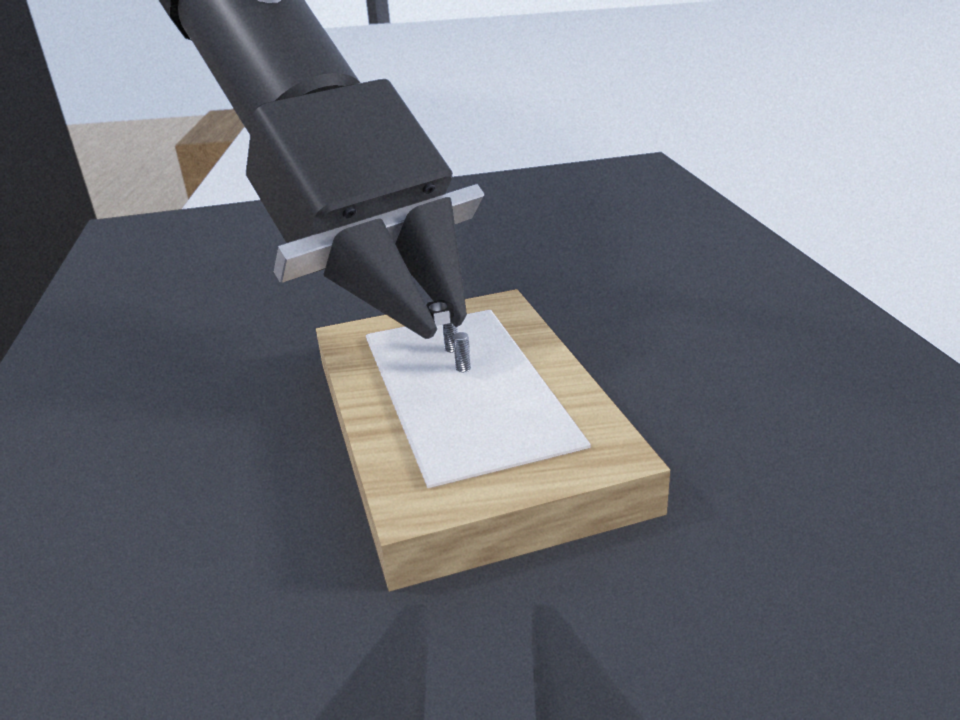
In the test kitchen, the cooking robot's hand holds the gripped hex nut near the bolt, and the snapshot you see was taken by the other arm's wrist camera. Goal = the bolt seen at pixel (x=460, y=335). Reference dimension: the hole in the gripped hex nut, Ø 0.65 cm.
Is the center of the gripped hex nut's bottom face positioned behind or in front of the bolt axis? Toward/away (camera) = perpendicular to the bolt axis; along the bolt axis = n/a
behind

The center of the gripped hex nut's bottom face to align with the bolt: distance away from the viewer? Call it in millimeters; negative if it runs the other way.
-2.2
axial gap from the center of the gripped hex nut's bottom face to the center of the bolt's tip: 6.3 mm
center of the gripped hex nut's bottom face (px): (439, 319)
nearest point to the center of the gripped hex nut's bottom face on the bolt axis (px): (459, 320)
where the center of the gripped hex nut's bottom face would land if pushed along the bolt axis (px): (440, 334)
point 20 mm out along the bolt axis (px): (456, 286)
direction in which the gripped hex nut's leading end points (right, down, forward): [0.06, 0.86, 0.52]
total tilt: 0°
